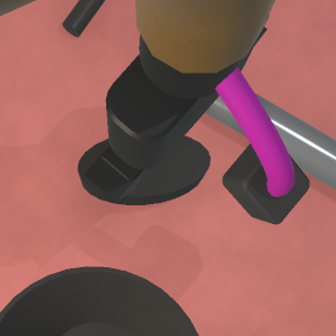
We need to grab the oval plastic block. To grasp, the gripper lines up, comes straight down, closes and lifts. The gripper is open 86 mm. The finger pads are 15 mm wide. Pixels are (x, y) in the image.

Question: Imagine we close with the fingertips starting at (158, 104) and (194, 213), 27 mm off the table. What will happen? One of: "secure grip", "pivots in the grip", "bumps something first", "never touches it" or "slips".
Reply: secure grip
